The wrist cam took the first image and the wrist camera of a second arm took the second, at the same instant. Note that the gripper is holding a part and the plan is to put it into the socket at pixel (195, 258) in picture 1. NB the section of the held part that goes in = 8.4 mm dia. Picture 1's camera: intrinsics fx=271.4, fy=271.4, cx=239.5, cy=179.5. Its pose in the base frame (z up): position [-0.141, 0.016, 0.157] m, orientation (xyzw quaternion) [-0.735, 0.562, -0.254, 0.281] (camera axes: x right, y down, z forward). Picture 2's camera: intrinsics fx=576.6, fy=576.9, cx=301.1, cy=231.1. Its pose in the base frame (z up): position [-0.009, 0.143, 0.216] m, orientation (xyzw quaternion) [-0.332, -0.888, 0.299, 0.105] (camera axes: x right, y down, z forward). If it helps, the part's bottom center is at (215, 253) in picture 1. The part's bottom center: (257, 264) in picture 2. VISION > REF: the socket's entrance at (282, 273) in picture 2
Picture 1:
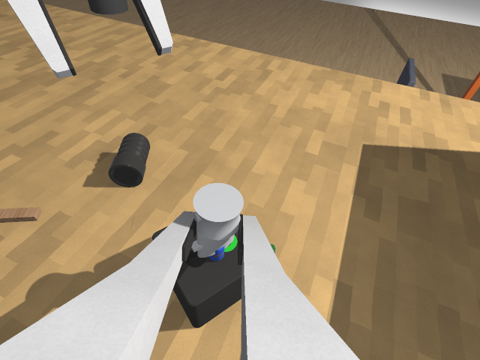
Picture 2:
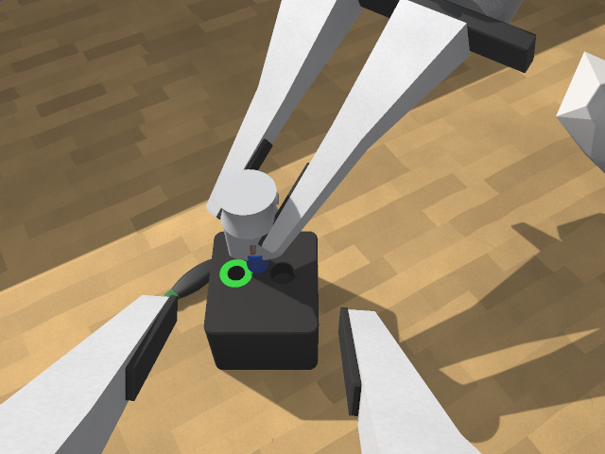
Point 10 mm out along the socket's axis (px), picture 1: (194, 247)
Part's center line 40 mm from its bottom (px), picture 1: (218, 203)
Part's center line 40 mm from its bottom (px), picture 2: (246, 195)
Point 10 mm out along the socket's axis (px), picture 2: (281, 258)
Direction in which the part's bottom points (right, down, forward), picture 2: [0.03, 0.62, 0.79]
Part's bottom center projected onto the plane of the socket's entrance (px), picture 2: (257, 264)
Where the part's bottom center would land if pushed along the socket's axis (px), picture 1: (215, 254)
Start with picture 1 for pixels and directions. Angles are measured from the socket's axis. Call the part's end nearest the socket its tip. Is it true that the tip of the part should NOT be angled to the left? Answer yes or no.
yes
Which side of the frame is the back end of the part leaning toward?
Right
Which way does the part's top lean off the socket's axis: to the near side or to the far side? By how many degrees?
0°
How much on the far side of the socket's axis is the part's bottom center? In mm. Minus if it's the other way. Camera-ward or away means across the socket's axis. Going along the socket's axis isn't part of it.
1.1
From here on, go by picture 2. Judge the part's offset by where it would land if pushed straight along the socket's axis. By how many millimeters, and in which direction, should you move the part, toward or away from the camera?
4.8 mm toward the camera
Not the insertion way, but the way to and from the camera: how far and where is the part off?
4.8 mm too far from the camera
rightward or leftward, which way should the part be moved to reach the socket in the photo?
rightward
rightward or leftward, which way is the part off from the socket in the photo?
leftward
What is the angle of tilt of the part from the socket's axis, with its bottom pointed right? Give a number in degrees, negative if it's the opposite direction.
1
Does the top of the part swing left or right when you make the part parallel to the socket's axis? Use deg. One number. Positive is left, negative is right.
-1
